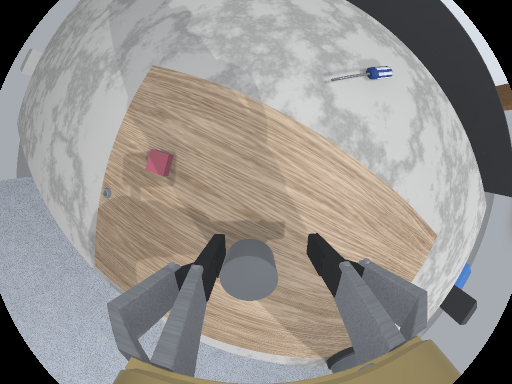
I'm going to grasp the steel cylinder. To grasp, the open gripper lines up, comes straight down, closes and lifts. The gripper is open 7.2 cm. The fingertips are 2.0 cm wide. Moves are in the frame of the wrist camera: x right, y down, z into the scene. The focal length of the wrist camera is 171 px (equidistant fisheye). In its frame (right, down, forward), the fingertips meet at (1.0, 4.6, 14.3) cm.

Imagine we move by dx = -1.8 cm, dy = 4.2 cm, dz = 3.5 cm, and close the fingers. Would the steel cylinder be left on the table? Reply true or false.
false

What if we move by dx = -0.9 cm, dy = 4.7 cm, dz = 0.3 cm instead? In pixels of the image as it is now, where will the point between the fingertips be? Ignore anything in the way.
(256, 288)
